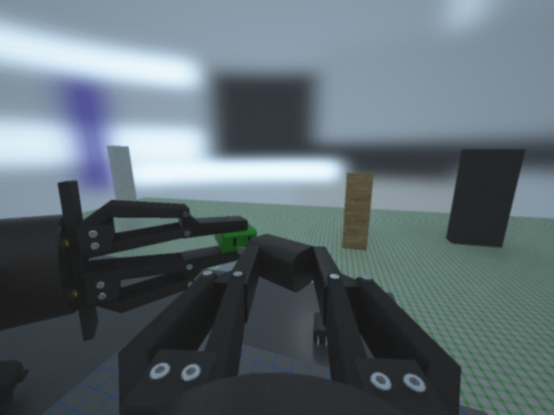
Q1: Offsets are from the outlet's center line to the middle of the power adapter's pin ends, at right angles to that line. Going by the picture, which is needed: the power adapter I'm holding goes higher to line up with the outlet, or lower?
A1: higher
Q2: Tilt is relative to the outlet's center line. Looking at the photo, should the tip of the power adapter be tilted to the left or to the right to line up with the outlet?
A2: To the right.
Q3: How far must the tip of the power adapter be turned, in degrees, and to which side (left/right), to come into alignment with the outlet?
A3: 26 degrees, right
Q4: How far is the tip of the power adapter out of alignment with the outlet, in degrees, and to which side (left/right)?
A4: 26 degrees, left
